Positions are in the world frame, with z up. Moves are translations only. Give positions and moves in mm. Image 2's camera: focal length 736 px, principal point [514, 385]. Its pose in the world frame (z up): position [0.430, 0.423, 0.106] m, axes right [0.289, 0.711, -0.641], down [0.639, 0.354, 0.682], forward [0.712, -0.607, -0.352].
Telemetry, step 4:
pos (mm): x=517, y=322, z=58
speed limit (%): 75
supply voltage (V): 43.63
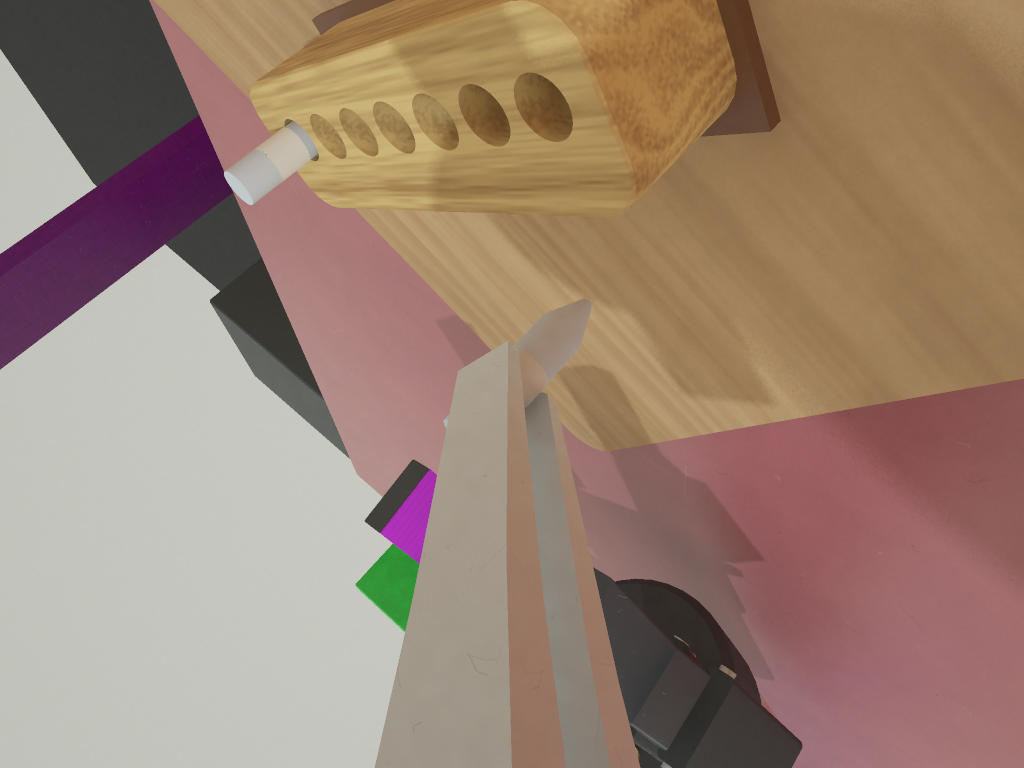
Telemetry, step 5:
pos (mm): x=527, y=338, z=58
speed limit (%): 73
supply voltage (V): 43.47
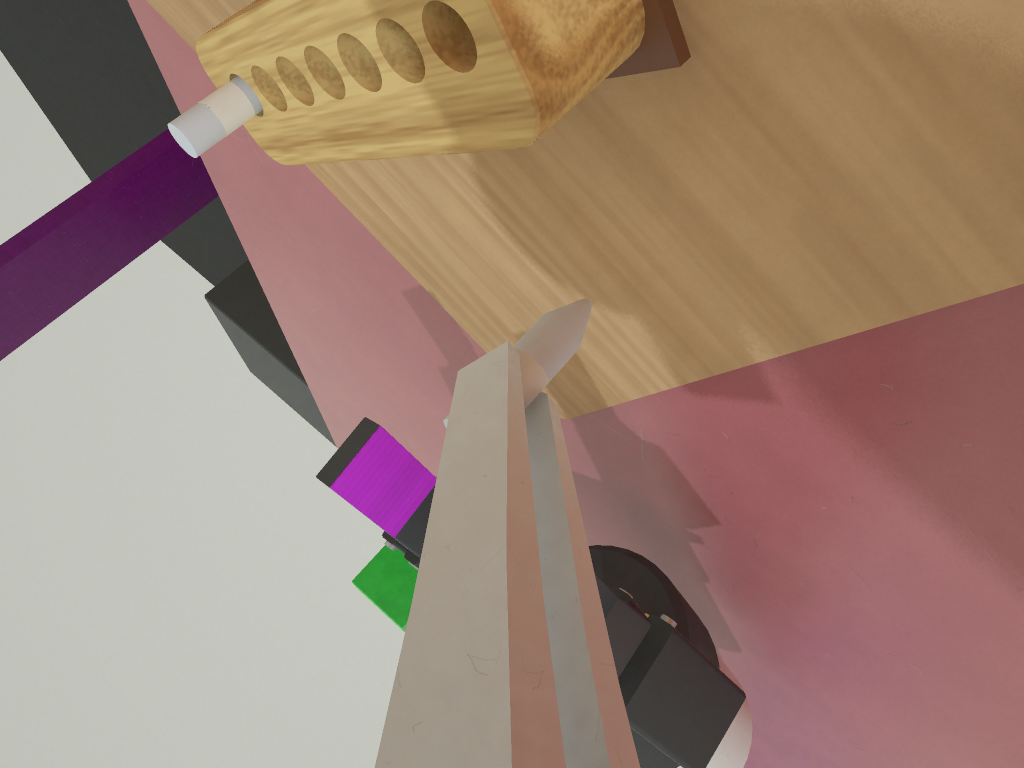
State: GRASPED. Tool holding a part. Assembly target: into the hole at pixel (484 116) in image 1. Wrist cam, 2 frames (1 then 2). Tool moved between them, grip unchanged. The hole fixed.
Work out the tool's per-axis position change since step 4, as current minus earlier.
x=10, y=16, z=0
